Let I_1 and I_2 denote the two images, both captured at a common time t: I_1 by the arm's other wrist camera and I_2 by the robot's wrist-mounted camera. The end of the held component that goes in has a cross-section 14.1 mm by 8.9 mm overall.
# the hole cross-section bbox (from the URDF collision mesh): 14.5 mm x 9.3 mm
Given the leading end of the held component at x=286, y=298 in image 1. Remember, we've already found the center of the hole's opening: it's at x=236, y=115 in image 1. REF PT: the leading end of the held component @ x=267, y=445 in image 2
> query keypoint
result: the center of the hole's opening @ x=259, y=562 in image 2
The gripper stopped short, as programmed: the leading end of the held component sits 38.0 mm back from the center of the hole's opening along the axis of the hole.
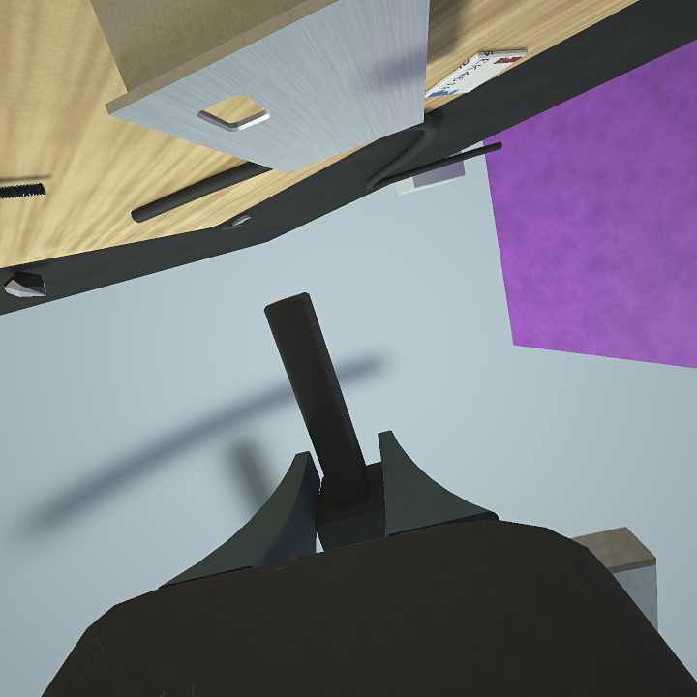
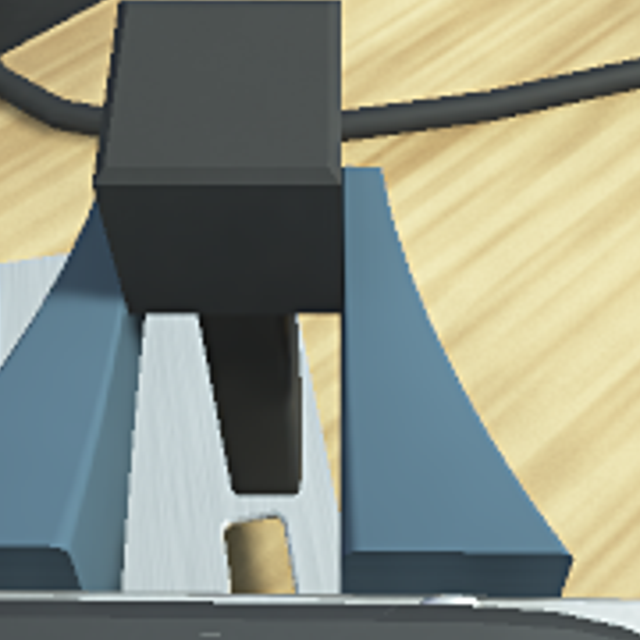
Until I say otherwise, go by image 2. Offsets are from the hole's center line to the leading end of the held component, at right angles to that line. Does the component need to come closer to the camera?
No.
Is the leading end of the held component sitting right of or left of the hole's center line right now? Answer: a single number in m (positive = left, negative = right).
-0.0023
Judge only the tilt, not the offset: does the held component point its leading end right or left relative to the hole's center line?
Right
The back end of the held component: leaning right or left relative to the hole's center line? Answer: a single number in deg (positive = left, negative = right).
2
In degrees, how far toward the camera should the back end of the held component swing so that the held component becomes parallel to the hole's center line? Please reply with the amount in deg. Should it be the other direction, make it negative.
-4
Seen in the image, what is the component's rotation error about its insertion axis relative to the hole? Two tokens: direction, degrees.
clockwise 11
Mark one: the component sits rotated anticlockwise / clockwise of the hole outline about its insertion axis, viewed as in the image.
clockwise
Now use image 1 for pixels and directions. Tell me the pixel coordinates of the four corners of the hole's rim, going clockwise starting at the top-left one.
x=196, y=114, x=239, y=94, x=270, y=116, x=234, y=131
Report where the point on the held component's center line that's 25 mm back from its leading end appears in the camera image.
x=320, y=395
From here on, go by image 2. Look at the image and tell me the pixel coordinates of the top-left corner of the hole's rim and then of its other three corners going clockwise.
x=222, y=522, x=281, y=512, x=297, y=603, x=235, y=615
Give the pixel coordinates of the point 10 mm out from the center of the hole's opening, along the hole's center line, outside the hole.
x=256, y=534
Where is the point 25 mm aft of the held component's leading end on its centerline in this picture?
x=256, y=357
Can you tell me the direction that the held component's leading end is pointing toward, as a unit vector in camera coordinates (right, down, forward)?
[0.02, 0.61, 0.79]
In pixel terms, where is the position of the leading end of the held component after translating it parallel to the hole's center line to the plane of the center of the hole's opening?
x=274, y=565
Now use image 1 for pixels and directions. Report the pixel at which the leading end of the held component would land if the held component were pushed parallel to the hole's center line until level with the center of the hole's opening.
x=225, y=118
